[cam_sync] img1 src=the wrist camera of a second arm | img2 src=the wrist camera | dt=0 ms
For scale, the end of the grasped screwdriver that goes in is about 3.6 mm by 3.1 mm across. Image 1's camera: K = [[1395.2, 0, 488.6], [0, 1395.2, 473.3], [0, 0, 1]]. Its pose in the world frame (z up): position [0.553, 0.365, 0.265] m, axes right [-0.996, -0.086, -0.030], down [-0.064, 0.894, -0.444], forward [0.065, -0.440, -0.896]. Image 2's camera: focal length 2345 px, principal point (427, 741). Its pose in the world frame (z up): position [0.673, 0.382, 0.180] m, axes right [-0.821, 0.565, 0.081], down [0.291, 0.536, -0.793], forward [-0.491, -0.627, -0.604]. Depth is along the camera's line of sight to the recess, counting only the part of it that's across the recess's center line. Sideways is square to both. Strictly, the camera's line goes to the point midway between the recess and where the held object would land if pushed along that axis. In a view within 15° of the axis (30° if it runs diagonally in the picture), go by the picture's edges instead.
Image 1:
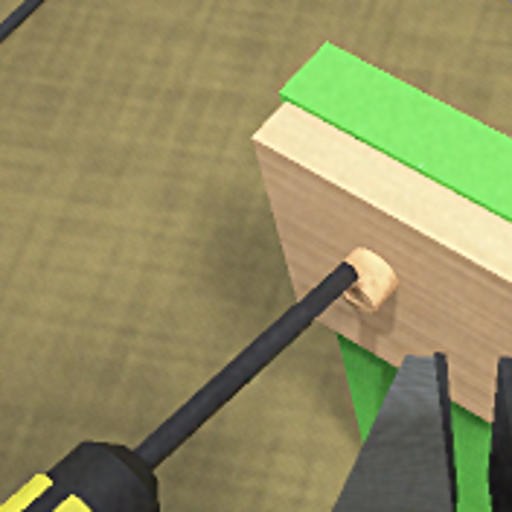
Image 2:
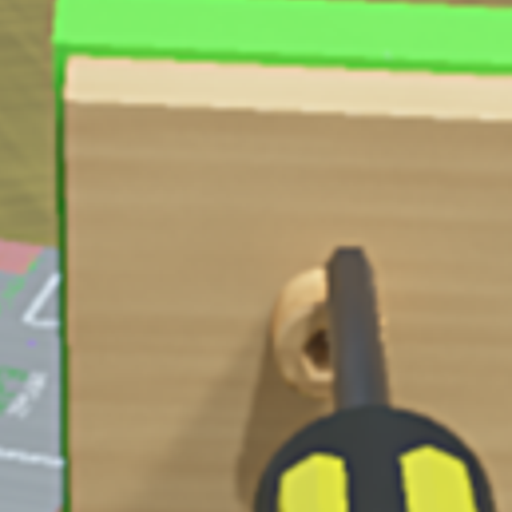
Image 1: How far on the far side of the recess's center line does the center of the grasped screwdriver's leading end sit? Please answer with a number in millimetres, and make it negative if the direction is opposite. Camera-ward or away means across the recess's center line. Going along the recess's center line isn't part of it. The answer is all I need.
-6.7
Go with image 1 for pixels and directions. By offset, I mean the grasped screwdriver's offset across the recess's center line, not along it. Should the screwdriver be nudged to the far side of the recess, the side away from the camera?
Yes
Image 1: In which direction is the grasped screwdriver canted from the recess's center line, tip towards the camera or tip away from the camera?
Away
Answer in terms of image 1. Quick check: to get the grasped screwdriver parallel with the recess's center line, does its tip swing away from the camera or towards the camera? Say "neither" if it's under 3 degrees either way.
Towards
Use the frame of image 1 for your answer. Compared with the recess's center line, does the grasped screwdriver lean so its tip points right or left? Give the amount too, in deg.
Right, 5 degrees
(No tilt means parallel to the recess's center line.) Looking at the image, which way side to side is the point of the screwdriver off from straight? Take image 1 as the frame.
Right
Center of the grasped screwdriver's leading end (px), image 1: (350, 270)
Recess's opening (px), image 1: (352, 294)
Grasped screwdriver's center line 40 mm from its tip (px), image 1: (144, 459)
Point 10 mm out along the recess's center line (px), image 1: (309, 344)
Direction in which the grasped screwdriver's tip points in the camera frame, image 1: [0.59, -0.65, 0.47]
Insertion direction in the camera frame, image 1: [0.57, -0.74, 0.35]
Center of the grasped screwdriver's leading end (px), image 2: (348, 266)
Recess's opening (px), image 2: (330, 353)
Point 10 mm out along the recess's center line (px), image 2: (337, 422)
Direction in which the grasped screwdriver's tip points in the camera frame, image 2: [-0.06, -0.49, 0.87]
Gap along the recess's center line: 0.4 mm
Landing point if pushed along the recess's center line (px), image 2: (348, 264)
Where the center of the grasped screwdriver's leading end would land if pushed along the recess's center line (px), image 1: (351, 268)
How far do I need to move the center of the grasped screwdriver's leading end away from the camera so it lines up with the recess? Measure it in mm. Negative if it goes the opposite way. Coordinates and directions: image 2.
+6.9
